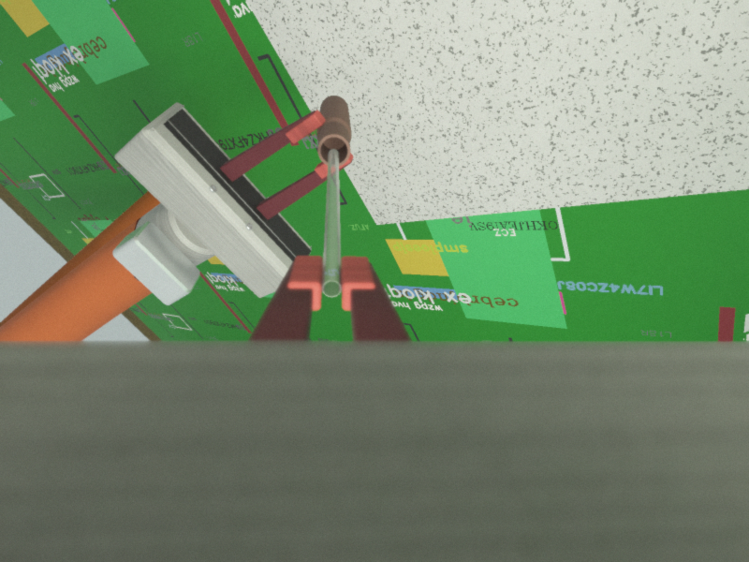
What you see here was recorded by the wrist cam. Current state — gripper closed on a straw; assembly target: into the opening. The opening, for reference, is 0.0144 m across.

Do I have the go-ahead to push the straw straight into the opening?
Yes. It's lined up and straight, so slide it straight in.
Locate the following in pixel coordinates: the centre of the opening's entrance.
(334, 150)
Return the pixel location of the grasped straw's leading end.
(333, 154)
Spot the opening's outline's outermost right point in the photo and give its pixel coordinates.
(347, 150)
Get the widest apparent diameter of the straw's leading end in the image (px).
10
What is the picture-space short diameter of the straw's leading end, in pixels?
10
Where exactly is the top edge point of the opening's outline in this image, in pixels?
(333, 137)
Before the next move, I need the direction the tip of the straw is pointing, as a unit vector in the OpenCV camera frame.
[-0.07, -0.49, 0.87]
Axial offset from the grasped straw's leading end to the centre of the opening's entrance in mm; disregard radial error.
Hard to tell when looking along the axis: probably 0 to 14 mm. A look from the side would settle it.
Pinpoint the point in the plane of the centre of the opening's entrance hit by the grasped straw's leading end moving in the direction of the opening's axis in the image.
(333, 149)
